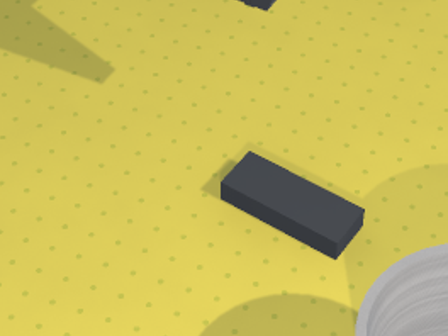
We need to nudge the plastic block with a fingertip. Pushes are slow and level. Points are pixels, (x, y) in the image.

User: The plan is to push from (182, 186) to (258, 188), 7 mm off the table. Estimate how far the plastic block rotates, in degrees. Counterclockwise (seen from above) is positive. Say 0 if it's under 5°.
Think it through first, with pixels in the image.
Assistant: In the image, it goes mostly right.
The center of mass is at (291, 204).
The push's line passes above the center of mass.
Pushing right, above the center of mass, turns it clockwise.
Answer: -11
